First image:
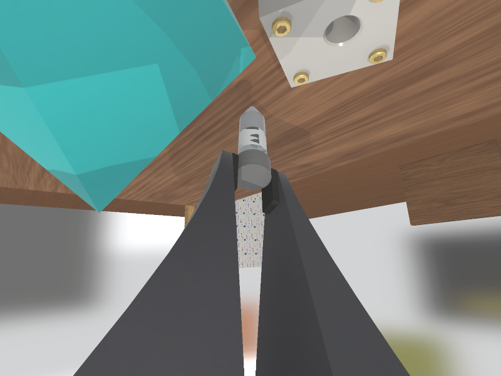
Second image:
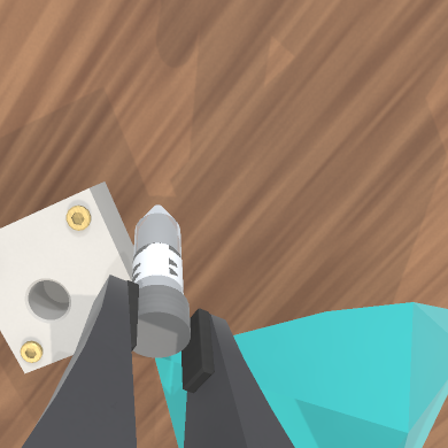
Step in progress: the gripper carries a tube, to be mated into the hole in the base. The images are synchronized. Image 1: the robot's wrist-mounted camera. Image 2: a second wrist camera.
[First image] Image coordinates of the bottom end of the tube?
(252, 108)

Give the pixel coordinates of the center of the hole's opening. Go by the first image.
(342, 31)

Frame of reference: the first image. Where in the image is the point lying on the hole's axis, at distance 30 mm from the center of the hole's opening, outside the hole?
(355, 112)

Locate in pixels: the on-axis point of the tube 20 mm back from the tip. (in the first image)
(252, 139)

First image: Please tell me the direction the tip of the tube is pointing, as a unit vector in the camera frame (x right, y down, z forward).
[0.00, -0.75, 0.67]

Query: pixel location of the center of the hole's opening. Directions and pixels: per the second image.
(48, 301)

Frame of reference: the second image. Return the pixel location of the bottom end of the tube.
(157, 209)

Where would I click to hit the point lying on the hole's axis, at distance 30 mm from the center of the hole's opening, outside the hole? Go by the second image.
(13, 340)

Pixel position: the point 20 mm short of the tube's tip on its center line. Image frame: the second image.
(157, 265)

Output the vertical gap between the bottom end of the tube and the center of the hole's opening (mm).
12

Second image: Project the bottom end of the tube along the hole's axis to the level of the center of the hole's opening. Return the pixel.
(159, 204)

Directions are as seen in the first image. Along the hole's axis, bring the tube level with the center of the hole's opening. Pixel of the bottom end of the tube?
(251, 83)

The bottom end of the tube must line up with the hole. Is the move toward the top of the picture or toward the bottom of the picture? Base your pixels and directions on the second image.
down

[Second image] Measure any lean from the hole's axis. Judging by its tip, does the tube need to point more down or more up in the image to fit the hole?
down

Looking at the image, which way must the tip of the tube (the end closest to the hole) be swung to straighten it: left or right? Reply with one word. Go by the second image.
right

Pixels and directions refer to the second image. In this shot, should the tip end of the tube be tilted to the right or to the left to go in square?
It should be tilted to the right.

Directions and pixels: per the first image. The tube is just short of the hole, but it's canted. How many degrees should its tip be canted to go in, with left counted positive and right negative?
-3°

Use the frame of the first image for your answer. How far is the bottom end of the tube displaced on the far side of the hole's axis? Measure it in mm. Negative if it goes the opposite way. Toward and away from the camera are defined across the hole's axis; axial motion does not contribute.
19

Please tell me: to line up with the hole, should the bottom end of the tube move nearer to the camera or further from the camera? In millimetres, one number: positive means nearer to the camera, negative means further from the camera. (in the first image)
19
